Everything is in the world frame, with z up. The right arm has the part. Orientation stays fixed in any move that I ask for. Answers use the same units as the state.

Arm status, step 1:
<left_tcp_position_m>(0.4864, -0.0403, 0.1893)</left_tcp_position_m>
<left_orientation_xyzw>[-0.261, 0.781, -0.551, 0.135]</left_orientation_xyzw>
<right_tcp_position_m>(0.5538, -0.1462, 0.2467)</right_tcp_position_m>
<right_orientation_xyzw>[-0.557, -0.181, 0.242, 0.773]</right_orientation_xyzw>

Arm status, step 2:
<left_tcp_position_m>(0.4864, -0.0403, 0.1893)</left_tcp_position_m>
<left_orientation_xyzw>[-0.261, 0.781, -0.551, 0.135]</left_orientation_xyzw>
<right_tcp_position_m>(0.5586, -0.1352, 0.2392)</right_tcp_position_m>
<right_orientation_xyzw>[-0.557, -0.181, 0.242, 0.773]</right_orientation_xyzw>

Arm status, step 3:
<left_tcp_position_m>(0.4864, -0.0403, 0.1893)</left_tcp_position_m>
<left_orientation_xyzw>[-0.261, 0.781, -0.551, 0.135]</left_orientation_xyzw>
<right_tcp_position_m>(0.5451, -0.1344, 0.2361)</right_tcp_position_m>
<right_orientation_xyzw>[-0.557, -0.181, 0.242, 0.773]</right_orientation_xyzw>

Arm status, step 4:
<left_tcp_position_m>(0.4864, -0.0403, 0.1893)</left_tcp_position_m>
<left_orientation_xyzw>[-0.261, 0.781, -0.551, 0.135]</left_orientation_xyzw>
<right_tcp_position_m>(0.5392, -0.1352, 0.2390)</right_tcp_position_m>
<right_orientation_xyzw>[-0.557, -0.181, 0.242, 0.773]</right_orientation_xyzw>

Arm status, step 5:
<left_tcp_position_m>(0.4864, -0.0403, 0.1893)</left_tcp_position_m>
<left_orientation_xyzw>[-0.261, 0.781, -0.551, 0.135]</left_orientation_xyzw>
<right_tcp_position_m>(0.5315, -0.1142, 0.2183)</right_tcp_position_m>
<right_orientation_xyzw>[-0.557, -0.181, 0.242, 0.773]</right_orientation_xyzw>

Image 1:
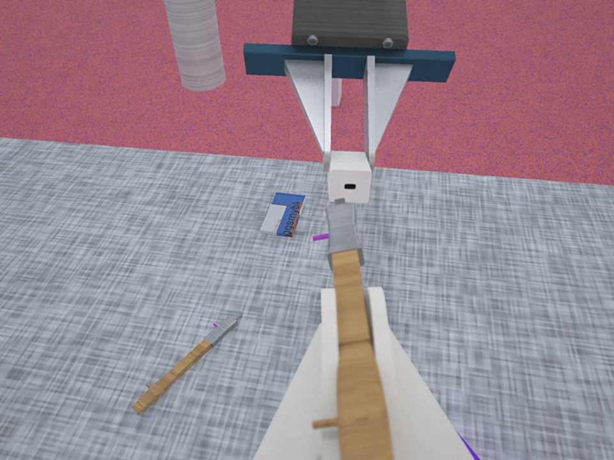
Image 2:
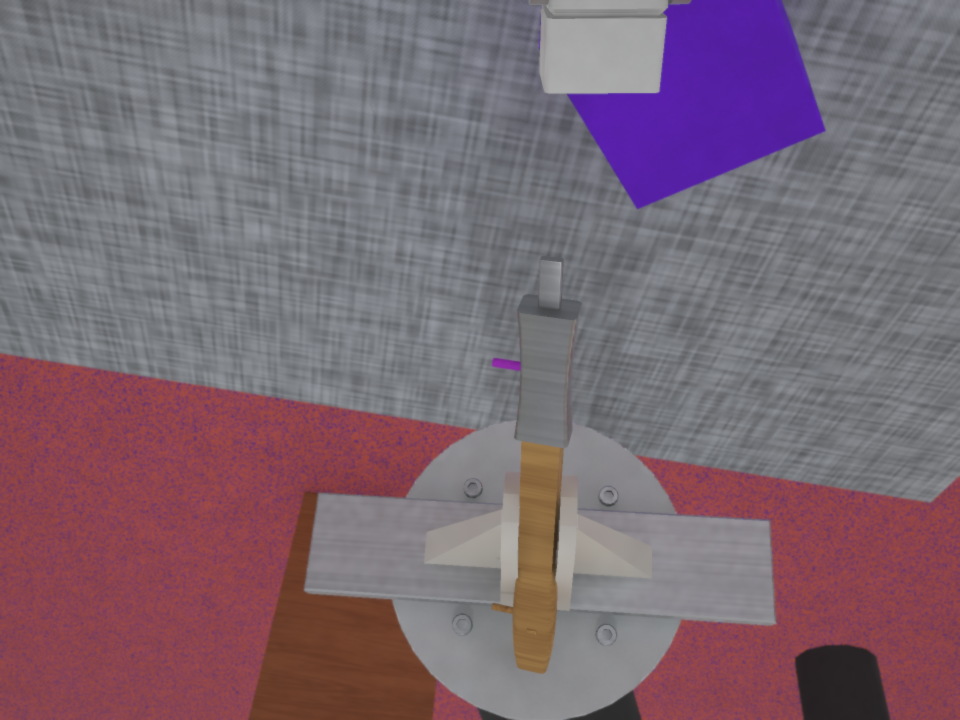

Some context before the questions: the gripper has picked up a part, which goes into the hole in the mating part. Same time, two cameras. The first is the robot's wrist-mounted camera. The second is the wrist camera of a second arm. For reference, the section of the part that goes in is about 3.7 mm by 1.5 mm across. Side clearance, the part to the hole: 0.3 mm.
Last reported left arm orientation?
[-0.261, 0.781, -0.551, 0.135]
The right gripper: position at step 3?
(0.5451, -0.1344, 0.2361)
